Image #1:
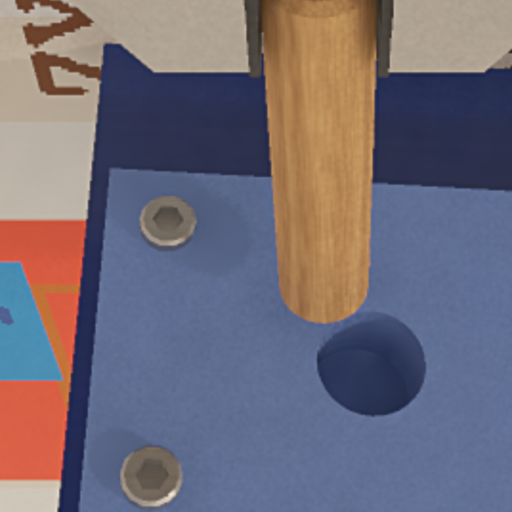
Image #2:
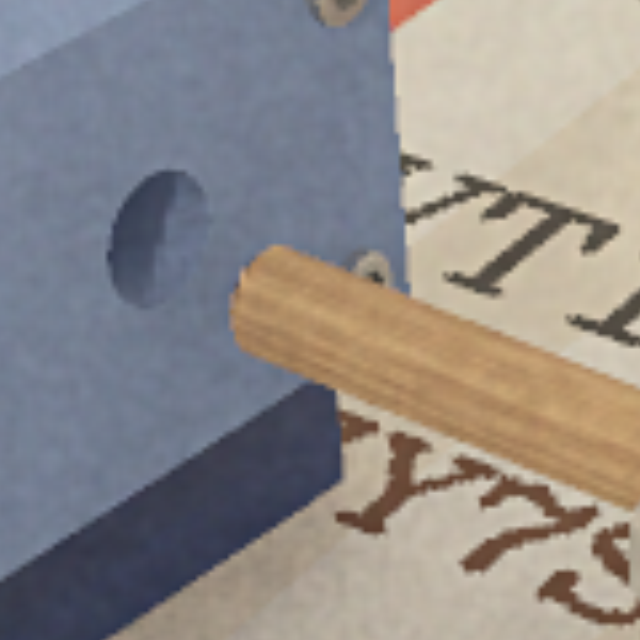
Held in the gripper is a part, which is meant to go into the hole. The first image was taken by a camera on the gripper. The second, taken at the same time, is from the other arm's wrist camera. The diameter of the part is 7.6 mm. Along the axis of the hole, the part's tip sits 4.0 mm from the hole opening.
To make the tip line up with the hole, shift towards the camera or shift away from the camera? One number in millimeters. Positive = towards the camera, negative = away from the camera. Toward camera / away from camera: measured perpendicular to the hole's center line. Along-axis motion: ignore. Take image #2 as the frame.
+6.7
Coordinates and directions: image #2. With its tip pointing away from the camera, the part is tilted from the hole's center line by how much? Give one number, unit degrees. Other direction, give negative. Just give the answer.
-8
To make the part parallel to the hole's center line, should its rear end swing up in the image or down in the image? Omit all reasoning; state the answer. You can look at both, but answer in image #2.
Down
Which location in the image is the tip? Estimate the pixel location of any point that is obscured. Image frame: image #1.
(323, 286)
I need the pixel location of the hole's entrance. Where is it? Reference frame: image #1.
(371, 362)
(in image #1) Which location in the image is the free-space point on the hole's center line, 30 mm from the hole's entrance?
(435, 200)
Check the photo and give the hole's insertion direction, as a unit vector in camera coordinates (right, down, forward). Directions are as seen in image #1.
[-0.12, 0.57, 0.81]
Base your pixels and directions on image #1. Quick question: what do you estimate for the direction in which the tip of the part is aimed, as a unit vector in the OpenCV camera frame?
[0.01, 0.62, 0.78]
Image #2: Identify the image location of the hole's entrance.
(159, 239)
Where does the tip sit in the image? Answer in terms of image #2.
(257, 296)
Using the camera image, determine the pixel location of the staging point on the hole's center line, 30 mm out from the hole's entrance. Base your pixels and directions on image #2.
(497, 397)
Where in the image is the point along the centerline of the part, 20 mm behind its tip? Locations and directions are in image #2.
(501, 395)
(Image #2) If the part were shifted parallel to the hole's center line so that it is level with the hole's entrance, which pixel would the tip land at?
(215, 276)
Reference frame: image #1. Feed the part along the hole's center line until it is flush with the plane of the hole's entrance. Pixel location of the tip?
(318, 305)
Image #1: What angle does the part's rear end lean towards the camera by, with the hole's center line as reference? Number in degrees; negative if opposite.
-1
